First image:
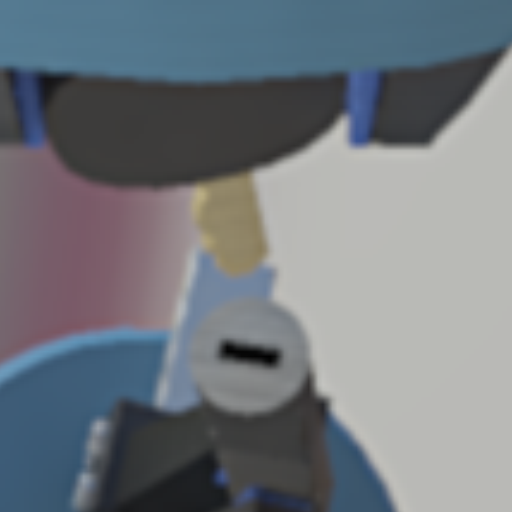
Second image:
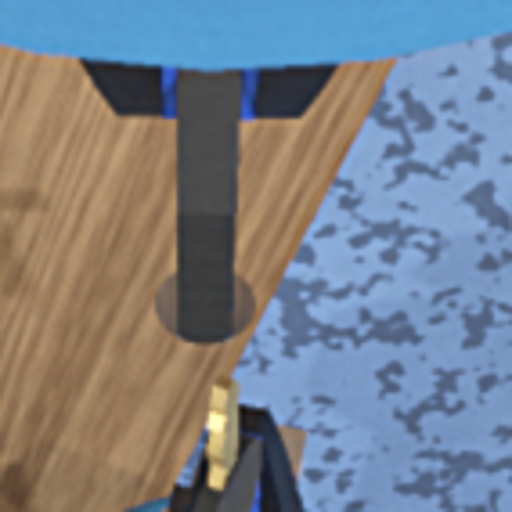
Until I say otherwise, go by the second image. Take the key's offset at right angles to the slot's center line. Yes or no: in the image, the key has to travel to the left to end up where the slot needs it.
Yes
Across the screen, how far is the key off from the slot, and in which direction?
2.5 mm to the right
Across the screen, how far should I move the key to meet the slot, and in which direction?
2.5 mm to the left
